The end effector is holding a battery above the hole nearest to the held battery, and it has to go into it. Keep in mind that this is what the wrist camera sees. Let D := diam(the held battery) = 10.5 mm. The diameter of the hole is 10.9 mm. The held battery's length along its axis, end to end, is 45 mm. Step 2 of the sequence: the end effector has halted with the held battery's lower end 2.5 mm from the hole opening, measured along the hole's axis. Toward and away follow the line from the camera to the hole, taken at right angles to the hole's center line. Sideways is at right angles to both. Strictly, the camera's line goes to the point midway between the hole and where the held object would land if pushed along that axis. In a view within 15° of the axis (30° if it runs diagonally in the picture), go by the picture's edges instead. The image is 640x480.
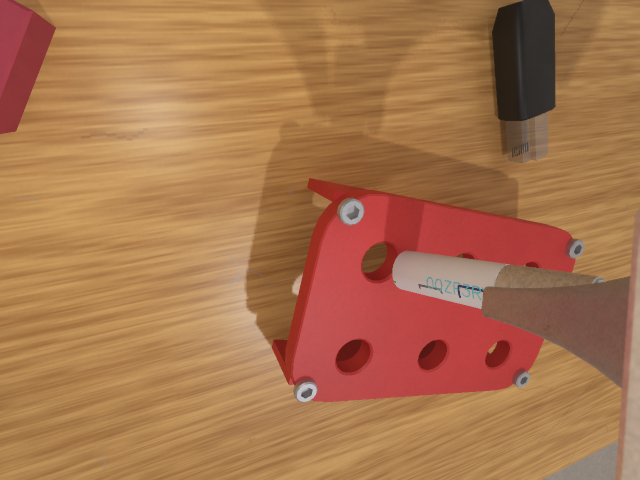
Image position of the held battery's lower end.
(404, 269)
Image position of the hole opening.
(381, 262)
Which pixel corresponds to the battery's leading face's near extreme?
(393, 261)
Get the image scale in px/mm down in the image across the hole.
3.8
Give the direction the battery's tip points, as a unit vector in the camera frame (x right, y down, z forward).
[-0.59, -0.09, 0.81]
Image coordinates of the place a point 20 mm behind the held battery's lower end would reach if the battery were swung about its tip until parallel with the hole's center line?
(455, 303)
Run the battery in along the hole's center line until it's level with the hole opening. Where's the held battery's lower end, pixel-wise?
(399, 266)
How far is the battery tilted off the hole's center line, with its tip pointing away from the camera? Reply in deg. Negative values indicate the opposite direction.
-5
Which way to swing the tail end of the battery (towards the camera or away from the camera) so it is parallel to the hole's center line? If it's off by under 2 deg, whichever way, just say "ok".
towards
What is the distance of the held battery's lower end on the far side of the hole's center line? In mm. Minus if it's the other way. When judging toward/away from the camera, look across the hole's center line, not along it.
6
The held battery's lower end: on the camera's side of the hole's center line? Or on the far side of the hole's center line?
far side
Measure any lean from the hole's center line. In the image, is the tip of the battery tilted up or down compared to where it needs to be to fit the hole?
down
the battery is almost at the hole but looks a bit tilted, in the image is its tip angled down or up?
its tip is angled down.
